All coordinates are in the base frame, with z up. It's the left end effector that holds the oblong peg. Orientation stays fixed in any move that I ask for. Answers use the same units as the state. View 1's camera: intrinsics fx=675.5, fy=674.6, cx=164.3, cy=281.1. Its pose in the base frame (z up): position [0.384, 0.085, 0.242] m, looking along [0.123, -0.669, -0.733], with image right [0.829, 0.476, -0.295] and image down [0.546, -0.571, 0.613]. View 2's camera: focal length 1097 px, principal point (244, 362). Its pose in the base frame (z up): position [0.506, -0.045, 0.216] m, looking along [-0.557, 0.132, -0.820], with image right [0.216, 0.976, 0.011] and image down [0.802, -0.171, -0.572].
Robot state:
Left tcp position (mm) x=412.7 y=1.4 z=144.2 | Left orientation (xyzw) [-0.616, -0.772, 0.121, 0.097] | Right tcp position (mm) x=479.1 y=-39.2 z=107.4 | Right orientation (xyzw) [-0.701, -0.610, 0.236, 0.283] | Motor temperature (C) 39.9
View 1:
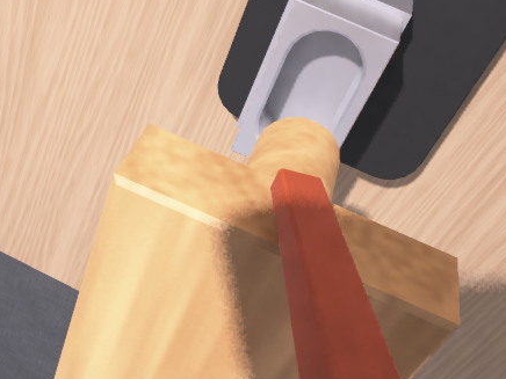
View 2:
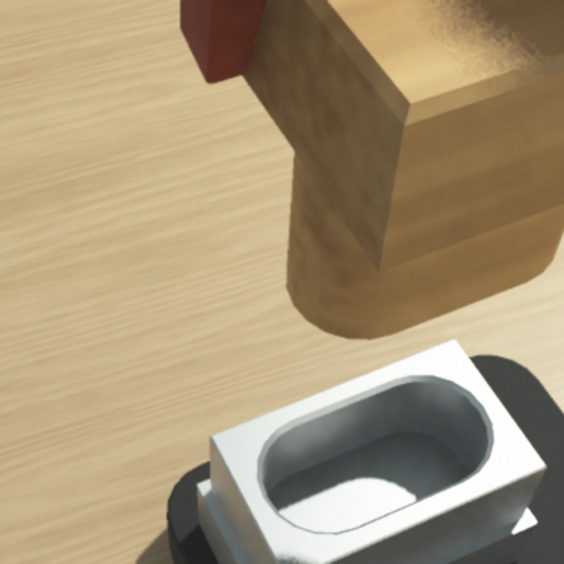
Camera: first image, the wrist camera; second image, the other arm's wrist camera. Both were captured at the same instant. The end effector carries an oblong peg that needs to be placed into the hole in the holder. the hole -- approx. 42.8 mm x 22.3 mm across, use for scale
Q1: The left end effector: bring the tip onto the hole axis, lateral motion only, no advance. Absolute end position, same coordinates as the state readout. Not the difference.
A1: x=412.5 y=0.8 z=144.2
